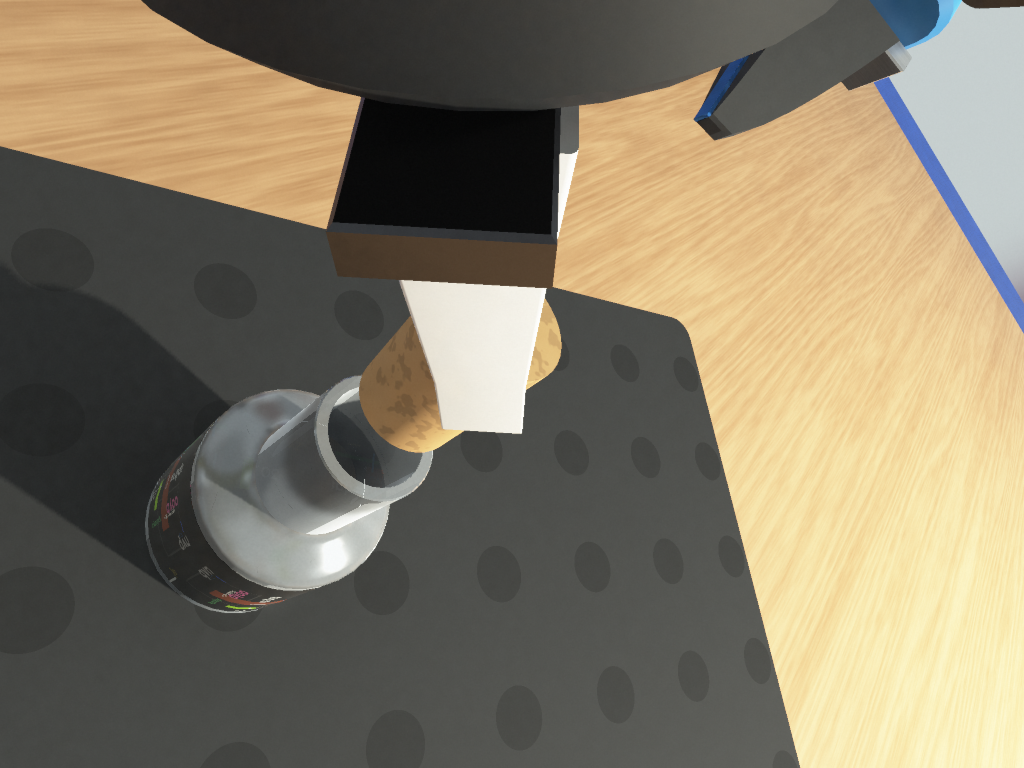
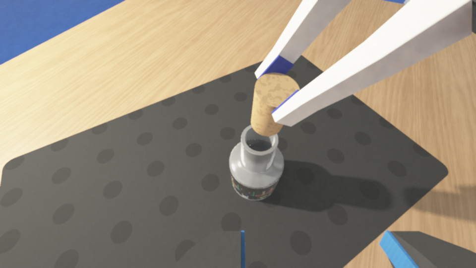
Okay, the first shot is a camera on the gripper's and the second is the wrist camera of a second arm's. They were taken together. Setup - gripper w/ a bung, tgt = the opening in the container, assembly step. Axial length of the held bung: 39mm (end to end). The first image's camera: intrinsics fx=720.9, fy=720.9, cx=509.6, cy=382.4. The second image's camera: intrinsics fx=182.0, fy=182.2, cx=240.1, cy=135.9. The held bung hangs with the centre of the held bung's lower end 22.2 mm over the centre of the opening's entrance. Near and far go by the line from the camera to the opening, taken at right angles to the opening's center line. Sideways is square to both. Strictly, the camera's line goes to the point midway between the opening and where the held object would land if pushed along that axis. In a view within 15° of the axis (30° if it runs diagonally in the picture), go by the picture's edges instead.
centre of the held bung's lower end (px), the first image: (408, 402)
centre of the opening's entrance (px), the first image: (377, 435)
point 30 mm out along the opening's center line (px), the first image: (440, 396)
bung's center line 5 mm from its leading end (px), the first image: (419, 393)
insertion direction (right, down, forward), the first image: [-0.61, 0.36, 0.70]
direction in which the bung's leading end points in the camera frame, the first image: [-0.58, 0.45, 0.68]
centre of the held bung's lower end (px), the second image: (266, 122)
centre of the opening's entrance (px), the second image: (259, 138)
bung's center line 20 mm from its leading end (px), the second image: (271, 107)
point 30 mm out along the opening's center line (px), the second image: (262, 117)
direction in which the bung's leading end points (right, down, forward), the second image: [-0.05, 0.47, 0.88]
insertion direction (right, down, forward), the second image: [0.01, 0.54, 0.84]
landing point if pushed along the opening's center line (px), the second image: (263, 137)
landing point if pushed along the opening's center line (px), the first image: (364, 431)
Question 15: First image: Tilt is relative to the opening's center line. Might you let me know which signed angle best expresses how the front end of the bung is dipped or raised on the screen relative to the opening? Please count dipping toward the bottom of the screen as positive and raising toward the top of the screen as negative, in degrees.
+5°
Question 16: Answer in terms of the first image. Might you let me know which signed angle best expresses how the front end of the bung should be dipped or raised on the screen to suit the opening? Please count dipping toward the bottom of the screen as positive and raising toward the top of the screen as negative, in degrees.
-5°
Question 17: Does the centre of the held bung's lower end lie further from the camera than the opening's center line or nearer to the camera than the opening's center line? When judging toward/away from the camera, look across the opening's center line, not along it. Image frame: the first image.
nearer
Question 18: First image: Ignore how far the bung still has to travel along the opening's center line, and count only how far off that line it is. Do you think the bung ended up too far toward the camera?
Yes
